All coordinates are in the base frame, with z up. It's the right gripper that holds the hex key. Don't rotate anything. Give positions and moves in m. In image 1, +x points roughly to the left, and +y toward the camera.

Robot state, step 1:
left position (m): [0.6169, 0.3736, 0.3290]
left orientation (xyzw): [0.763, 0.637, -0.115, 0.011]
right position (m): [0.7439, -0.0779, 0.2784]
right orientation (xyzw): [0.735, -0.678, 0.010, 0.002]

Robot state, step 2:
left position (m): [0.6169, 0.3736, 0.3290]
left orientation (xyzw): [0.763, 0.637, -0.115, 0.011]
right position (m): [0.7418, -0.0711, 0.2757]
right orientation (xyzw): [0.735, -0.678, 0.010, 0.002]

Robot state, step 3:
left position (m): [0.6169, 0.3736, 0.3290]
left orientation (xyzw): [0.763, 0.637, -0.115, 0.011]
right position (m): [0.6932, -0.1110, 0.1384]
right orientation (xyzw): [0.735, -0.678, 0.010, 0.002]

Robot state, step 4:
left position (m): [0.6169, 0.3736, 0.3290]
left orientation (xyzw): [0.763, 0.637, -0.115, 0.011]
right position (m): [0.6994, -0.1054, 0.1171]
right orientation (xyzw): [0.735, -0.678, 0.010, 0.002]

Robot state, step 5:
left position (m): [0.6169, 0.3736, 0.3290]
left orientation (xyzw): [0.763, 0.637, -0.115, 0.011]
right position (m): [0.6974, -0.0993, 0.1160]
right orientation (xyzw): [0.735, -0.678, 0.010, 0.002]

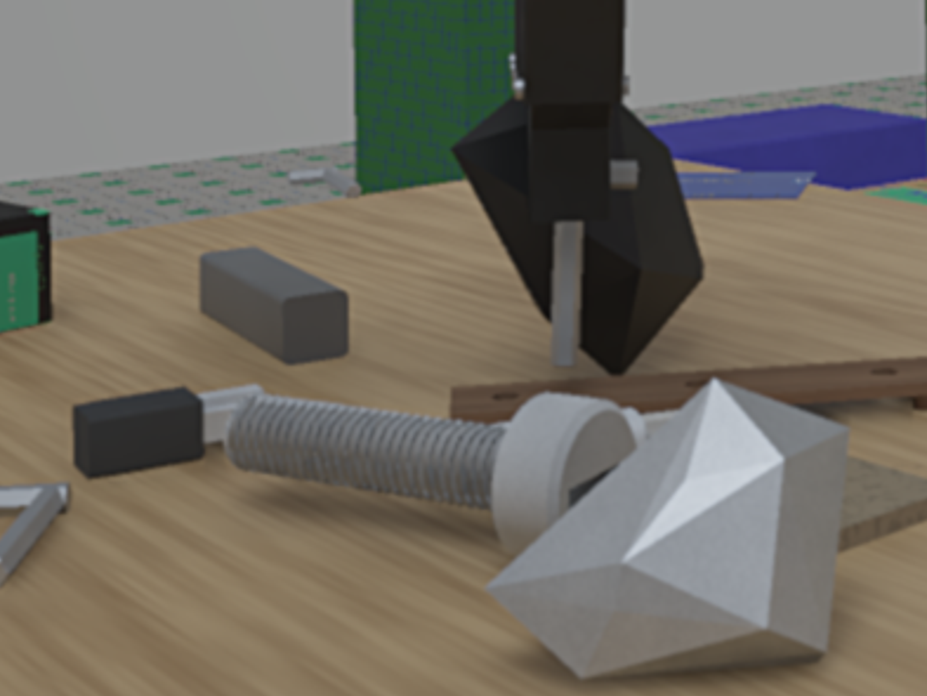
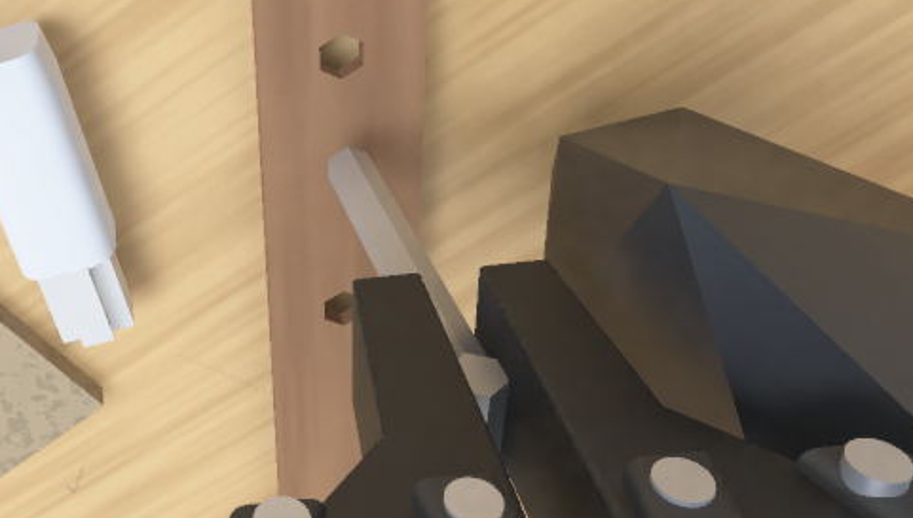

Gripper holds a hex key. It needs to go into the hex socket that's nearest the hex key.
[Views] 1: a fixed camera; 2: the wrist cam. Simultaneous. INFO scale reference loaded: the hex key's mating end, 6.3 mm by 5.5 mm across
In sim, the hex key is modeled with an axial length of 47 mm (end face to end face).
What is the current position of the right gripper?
[0.6974, -0.0993, 0.1160]
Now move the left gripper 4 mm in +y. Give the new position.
[0.6169, 0.3776, 0.3290]
